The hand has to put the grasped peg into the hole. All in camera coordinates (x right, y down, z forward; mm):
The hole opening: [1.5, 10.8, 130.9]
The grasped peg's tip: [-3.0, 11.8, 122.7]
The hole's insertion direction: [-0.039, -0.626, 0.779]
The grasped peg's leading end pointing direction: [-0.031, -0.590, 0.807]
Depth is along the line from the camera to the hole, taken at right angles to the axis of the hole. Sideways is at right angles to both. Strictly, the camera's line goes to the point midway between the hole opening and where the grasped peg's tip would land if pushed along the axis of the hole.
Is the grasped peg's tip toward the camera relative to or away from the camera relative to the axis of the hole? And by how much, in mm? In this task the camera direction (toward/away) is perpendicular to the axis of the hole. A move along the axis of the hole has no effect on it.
toward, 4.6 mm
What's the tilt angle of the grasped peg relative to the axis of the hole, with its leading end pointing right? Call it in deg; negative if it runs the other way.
0
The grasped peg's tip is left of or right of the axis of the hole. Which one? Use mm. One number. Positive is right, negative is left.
-4.7
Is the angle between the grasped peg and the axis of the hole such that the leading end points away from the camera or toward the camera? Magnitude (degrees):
away, 3 deg
